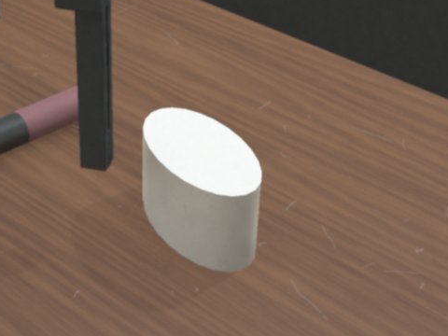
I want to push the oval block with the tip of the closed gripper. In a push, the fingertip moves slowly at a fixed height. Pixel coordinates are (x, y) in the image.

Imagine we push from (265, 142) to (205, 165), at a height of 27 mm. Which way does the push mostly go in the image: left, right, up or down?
left

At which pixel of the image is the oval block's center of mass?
(198, 186)

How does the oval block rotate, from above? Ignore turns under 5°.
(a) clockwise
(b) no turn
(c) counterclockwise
b
